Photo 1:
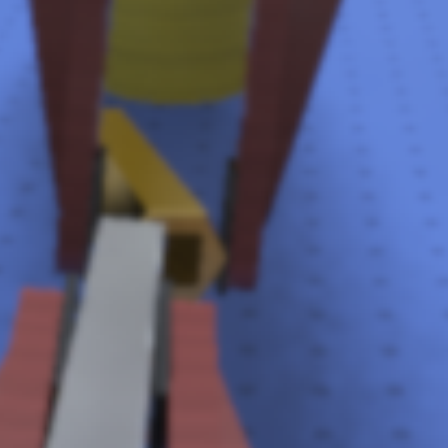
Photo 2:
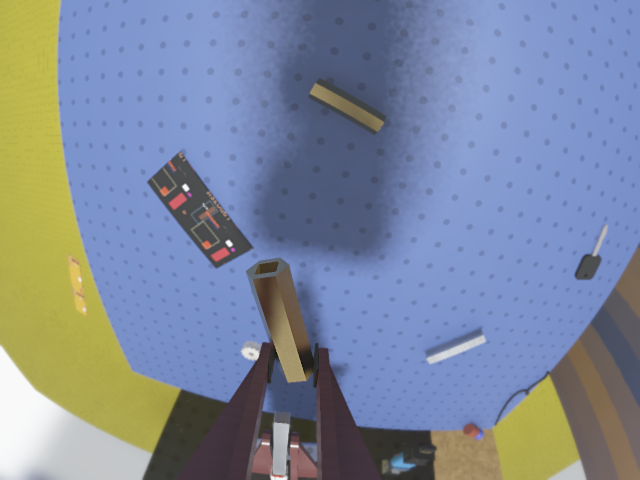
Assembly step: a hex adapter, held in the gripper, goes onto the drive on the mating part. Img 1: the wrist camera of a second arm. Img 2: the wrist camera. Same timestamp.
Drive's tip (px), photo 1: (129, 249)
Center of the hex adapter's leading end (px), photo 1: (173, 260)
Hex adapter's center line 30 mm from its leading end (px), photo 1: (117, 179)
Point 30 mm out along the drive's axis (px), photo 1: (143, 163)
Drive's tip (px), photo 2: (282, 417)
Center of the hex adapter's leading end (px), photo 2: (298, 370)
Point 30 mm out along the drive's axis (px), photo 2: (285, 369)
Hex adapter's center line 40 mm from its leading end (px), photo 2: (270, 281)
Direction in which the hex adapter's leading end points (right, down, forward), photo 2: [0.18, 0.90, 0.39]
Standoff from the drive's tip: 21 mm
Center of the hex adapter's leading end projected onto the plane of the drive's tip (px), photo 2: (294, 402)
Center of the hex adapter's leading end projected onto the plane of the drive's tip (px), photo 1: (168, 332)
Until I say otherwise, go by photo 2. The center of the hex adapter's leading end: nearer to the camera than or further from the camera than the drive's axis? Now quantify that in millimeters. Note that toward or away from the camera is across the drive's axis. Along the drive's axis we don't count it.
Further, 9 mm
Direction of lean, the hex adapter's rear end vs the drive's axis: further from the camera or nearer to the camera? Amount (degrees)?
0.0 deg
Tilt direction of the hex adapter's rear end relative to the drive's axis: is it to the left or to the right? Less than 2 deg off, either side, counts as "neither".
Left
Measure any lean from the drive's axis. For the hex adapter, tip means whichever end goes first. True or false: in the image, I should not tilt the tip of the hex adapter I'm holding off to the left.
False
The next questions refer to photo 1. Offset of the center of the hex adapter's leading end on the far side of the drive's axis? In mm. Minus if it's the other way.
+9
